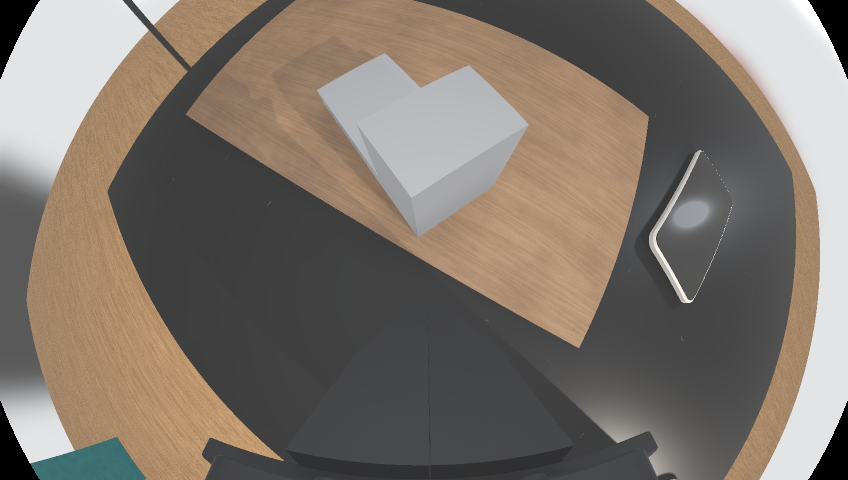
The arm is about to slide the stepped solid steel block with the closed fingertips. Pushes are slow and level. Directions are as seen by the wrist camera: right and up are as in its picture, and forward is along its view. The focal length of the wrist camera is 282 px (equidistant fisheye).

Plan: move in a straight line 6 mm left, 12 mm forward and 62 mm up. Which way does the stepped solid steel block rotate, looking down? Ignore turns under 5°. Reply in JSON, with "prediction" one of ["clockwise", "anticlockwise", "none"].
{"prediction": "none"}

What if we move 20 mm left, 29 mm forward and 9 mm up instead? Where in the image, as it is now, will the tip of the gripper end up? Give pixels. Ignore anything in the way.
[381, 279]
